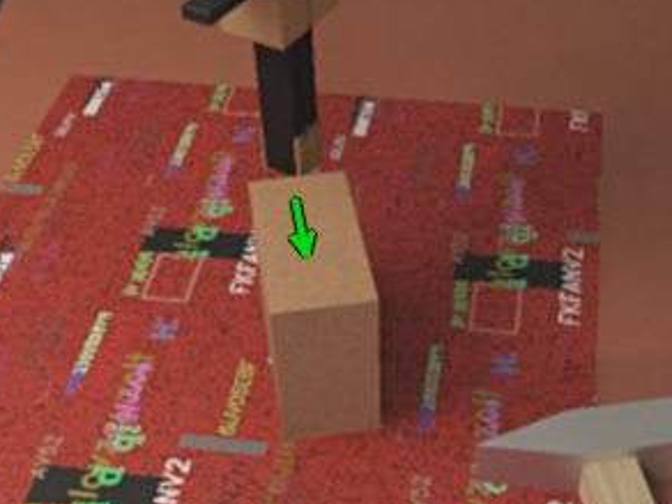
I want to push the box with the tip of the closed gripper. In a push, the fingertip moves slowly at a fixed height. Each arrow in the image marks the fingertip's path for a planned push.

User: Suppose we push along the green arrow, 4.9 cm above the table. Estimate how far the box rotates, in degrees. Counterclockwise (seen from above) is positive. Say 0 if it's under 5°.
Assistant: 0

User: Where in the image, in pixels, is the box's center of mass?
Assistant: (314, 305)

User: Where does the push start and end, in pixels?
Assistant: From (295, 200) to (306, 253)
